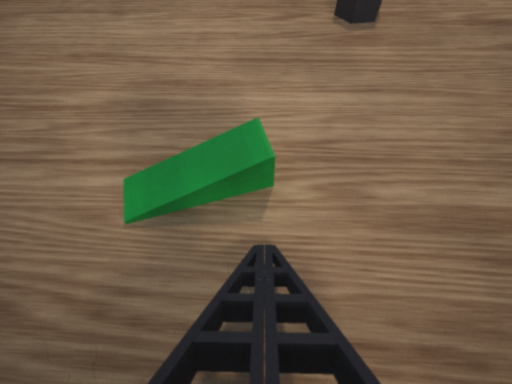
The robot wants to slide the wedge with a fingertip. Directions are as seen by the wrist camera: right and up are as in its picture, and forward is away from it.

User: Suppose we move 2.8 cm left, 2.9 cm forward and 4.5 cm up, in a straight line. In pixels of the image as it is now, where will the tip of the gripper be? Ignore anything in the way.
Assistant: (214, 160)

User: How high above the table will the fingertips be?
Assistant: 0.6 cm

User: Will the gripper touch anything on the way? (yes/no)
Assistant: yes

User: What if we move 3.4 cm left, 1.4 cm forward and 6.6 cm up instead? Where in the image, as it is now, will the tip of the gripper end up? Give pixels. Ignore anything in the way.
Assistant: (198, 115)
